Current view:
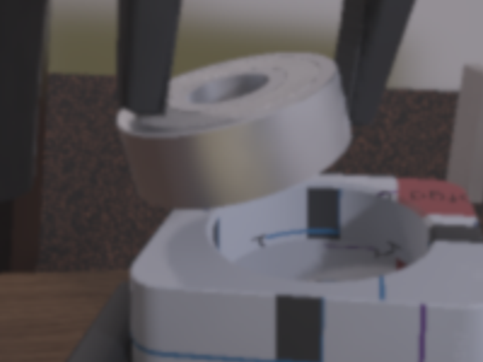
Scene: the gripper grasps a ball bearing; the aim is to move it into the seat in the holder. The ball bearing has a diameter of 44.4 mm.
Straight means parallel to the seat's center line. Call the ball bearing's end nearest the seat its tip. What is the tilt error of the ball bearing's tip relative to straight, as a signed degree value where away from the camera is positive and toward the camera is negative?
+4°

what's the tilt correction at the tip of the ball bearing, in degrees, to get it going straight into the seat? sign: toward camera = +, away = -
+4°

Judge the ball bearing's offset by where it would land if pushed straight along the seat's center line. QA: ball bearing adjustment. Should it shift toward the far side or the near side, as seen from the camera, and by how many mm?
Near side, 2.0 mm

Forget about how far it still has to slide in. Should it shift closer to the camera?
Yes

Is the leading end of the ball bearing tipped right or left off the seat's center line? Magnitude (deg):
Right, 13°

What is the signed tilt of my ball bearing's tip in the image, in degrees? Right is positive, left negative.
13°
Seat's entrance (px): [321, 223]
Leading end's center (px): [244, 153]
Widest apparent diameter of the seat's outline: 219 px
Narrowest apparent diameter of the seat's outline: 96 px
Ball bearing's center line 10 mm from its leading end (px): [233, 107]
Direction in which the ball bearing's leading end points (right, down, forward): [0.20, 0.95, 0.22]
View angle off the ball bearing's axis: 68°
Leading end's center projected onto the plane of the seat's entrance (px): [244, 219]
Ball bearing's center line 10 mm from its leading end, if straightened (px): [244, 105]
